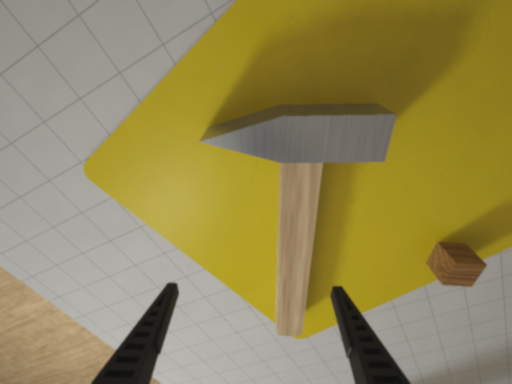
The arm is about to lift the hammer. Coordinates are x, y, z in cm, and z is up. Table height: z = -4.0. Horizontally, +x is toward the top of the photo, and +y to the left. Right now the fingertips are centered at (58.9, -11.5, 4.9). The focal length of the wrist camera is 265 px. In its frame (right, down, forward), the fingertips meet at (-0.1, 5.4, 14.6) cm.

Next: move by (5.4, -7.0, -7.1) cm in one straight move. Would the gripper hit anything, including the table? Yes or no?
Yes

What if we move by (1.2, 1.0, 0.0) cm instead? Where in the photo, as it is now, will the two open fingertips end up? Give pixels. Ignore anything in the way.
(156, 272) and (315, 275)

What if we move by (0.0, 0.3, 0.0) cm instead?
(172, 288) and (324, 291)

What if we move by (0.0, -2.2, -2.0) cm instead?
(222, 262) and (359, 264)

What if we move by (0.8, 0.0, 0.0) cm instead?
(176, 278) and (333, 281)

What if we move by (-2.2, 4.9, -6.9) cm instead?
(145, 236) and (247, 238)

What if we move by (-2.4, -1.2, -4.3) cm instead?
(215, 262) and (329, 264)

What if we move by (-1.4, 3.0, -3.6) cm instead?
(151, 258) and (272, 261)

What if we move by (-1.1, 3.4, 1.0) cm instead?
(113, 316) and (269, 319)
